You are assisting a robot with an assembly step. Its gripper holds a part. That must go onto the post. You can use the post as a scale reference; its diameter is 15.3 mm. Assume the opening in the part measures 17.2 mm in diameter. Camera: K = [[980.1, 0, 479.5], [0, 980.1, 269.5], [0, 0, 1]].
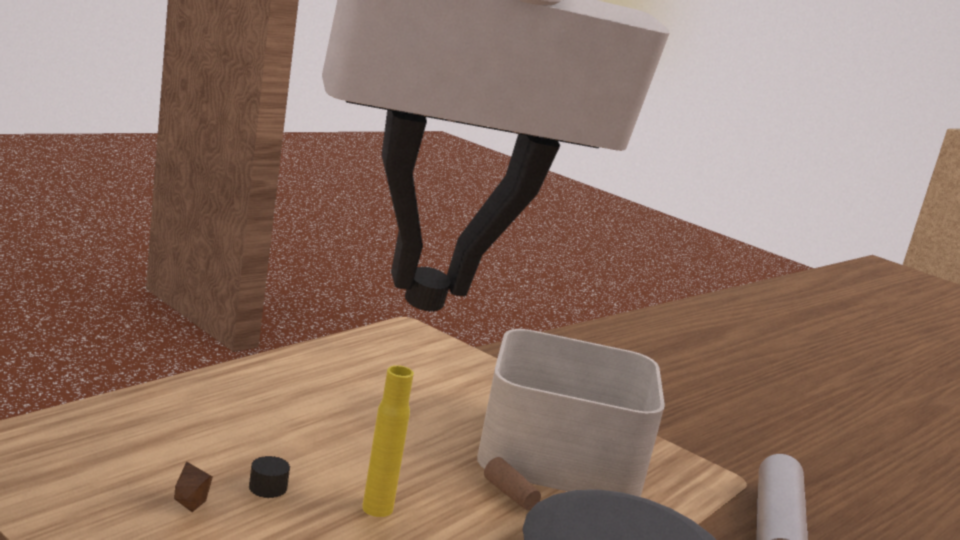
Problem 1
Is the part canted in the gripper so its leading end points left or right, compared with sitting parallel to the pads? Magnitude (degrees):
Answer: 0 degrees
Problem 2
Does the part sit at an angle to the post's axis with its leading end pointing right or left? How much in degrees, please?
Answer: 6 degrees left
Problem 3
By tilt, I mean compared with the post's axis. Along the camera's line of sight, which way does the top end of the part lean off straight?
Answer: Toward the camera
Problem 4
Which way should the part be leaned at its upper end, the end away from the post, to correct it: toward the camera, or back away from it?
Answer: Back away from it
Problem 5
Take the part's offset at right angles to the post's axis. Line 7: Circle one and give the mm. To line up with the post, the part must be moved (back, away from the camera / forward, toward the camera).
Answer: Forward, toward the camera, 2.3 mm
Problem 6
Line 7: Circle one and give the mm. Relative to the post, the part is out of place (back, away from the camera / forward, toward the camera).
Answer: Back, away from the camera, 2.3 mm
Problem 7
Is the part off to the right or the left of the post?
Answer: It's off to the right.
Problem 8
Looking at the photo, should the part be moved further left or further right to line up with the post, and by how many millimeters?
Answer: Further left, 6.6 mm
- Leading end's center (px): (424, 300)
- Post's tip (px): (400, 371)
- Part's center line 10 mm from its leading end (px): (428, 285)
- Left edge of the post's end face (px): (387, 368)
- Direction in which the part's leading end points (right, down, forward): [-0.27, 0.84, 0.47]
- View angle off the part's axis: 60 degrees
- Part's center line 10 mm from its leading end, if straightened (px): (427, 283)
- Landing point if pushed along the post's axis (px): (412, 371)
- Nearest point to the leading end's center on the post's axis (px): (412, 299)
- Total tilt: 12 degrees
